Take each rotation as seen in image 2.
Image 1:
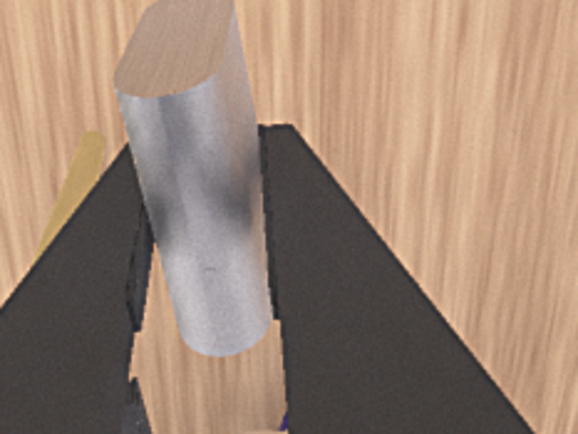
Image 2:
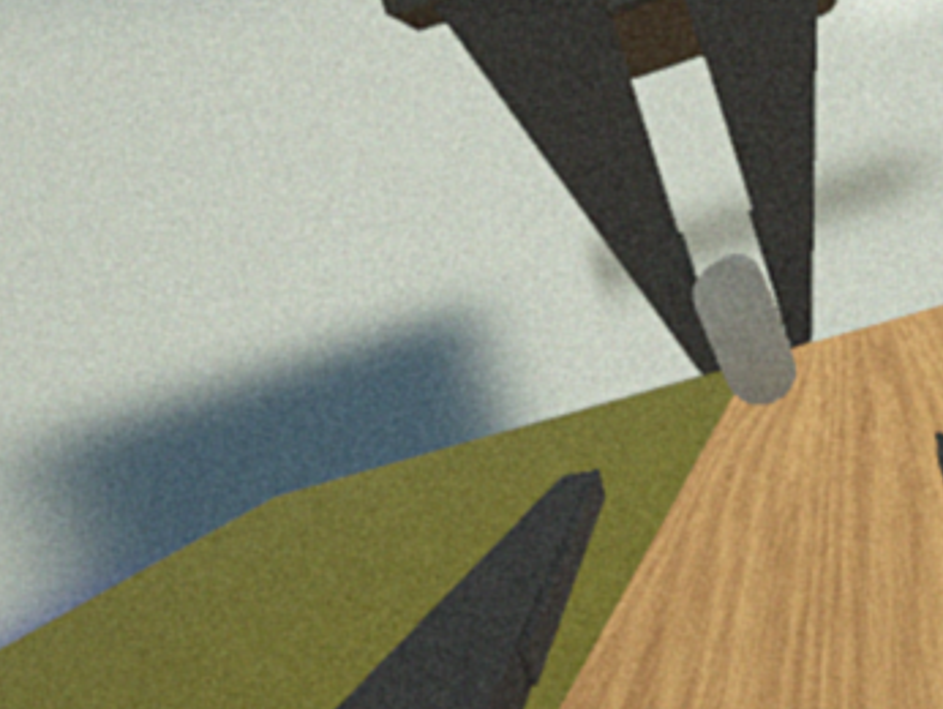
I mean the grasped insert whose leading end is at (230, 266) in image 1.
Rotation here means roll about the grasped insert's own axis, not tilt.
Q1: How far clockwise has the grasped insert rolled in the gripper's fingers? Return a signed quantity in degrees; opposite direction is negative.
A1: -5
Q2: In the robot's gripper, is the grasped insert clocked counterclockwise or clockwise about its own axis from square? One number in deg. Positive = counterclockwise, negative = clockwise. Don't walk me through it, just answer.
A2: 5
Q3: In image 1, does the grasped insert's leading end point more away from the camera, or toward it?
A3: away
